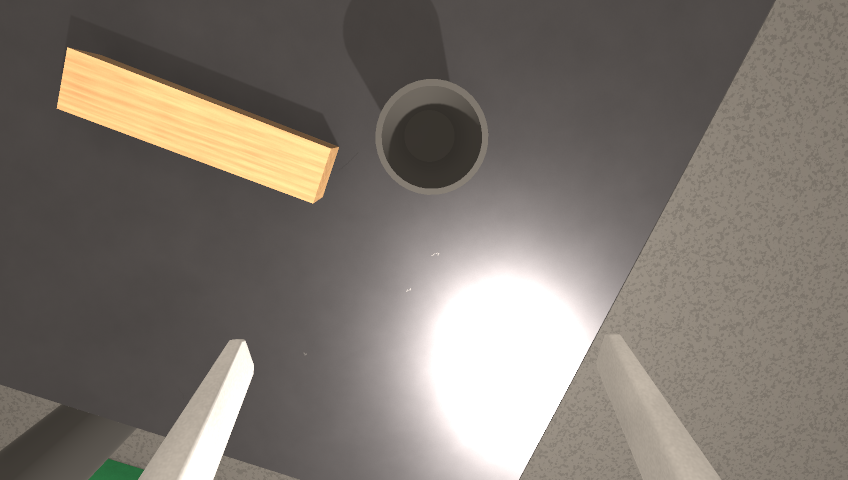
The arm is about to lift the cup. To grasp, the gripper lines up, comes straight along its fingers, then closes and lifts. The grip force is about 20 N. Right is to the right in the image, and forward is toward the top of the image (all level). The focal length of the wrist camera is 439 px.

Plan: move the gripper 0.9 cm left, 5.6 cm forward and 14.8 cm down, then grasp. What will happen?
It's held firmly, and lifts cleanly.

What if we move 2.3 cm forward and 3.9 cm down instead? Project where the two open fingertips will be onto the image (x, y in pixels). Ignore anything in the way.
(282, 249) and (566, 245)

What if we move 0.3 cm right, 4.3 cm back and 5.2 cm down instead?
(309, 382) and (551, 379)
